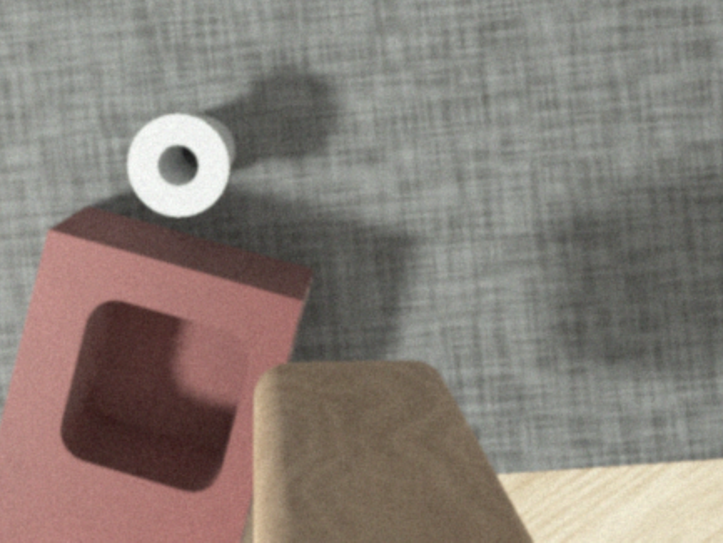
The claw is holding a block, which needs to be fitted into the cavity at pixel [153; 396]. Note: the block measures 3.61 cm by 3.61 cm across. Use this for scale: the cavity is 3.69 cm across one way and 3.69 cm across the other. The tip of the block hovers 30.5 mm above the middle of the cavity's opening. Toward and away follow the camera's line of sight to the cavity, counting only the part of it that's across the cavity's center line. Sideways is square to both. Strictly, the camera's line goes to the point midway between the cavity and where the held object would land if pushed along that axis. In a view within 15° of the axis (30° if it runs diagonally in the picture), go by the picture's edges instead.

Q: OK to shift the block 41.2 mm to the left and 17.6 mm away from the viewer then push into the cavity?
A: Not yet. Tilt the block's rear end 7.6° to the left and 4.7° away from the viewer, pivoting on its tip. Roll it 14.5° clockwise, as seen from its rear end. Then make that move, and guide it straight in.
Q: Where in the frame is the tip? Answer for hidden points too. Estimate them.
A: (350, 456)
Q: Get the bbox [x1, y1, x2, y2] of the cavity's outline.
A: [53, 292, 255, 500]
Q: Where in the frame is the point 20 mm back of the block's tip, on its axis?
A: (361, 502)
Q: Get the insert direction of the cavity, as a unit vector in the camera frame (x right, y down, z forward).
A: [0.09, -0.04, 1.00]
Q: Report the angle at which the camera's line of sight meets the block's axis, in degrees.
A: 21.9
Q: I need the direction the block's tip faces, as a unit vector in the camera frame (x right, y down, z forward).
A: [-0.07, -0.01, 1.00]
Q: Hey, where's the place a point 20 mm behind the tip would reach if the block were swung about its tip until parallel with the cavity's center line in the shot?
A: (343, 505)
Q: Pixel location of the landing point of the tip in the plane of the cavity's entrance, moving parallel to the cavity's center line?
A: (359, 398)
